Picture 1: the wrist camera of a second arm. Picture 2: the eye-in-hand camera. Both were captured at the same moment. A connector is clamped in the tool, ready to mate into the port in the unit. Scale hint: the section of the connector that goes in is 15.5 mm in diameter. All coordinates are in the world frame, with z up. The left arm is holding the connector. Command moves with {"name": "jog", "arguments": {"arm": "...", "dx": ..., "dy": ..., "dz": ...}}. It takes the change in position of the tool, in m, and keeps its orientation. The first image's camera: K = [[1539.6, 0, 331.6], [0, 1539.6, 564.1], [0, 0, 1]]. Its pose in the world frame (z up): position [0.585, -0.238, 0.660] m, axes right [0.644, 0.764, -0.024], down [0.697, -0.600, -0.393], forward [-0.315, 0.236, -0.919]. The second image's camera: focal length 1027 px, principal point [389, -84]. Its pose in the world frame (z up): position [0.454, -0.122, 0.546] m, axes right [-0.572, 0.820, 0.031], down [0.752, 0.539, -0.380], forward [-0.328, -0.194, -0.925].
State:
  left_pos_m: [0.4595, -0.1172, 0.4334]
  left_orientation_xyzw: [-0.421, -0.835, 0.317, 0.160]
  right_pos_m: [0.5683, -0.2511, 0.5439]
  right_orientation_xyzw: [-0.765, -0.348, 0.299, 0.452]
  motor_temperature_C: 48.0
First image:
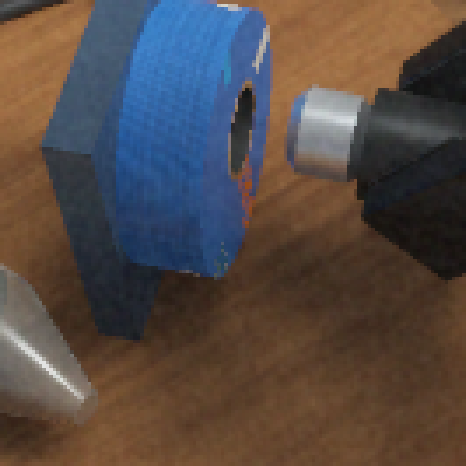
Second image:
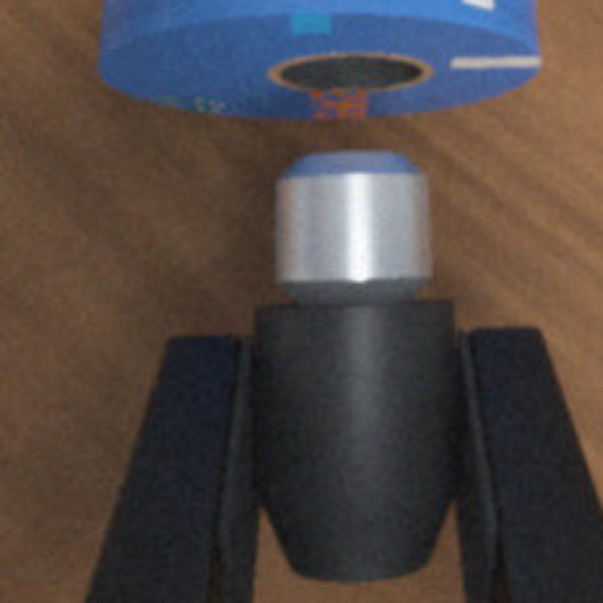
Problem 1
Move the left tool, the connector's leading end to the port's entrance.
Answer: {"name": "jog", "arguments": {"arm": "left", "dx": -0.0077, "dy": -0.0056, "dz": -0.0035}}
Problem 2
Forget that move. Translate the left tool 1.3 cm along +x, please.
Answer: {"name": "jog", "arguments": {"arm": "left", "dx": 0.0130, "dy": 0.0000, "dz": 0.0000}}
